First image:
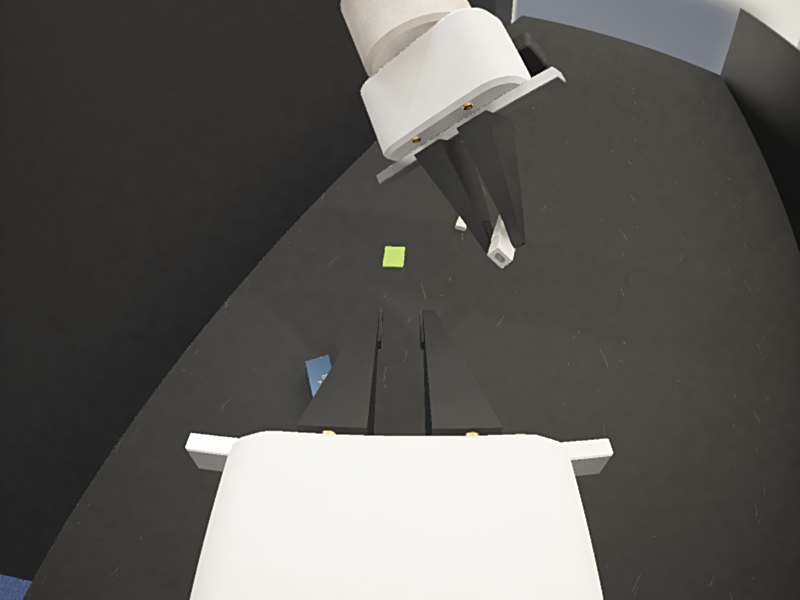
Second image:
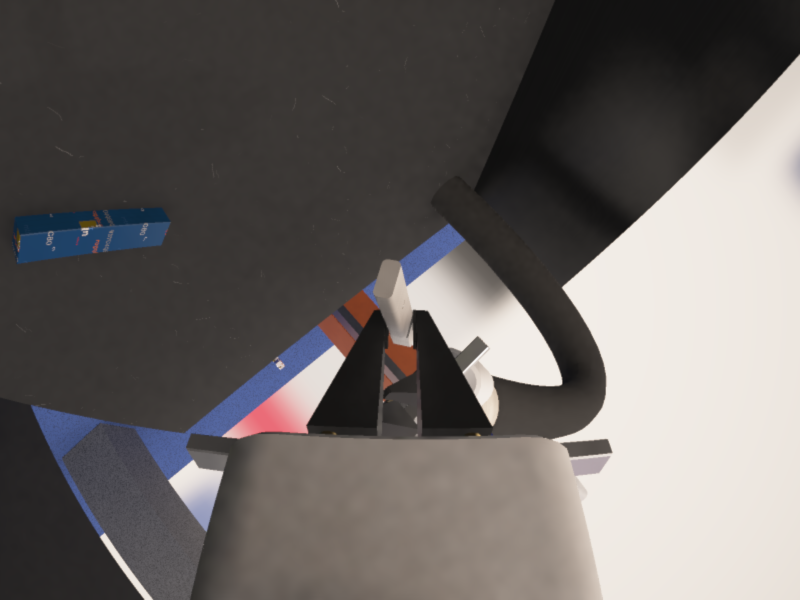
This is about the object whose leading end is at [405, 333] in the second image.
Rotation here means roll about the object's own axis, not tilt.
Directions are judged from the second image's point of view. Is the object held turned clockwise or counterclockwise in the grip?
Clockwise

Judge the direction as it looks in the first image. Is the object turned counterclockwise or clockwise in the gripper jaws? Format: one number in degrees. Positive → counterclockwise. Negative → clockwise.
14

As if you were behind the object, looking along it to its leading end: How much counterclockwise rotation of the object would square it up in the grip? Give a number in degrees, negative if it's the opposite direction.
14

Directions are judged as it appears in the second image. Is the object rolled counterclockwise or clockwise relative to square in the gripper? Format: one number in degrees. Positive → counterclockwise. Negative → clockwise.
-14
